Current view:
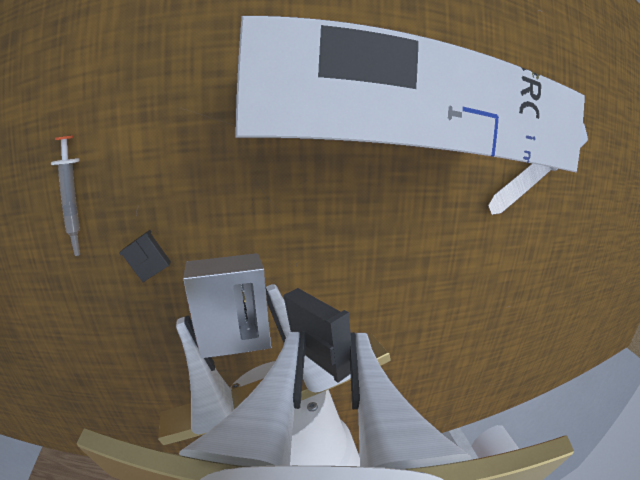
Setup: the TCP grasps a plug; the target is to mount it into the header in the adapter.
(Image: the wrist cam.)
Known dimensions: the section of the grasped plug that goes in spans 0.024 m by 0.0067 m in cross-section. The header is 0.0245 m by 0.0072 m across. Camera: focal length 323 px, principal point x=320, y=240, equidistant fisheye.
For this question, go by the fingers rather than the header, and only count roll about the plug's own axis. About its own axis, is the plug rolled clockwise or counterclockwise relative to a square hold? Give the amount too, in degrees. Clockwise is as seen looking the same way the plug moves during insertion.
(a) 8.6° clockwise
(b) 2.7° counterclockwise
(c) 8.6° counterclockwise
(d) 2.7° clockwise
c
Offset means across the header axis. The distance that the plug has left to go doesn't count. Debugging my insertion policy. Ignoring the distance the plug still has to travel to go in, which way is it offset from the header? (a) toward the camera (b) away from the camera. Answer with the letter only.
b
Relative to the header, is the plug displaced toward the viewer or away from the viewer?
Away from the viewer
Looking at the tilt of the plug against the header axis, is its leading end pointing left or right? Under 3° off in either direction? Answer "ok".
Left
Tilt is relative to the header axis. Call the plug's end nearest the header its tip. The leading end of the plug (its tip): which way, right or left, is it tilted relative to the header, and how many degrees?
Left, 21.2°
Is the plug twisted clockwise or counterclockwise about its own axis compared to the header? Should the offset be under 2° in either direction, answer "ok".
Counterclockwise
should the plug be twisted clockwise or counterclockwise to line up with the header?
clockwise
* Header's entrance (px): x=246, y=312
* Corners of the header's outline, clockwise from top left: x=233, y=284, x=252, y=282, x=259, y=337, x=241, y=340
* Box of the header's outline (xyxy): [233, 282, 259, 340]
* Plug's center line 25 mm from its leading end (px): x=342, y=349
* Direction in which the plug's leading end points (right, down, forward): [-0.64, -0.22, 0.74]
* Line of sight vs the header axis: 31.5°
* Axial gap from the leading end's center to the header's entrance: 7.2 mm
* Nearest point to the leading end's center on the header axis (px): x=248, y=323
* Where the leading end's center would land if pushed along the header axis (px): x=291, y=308
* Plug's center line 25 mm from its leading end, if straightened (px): x=316, y=360
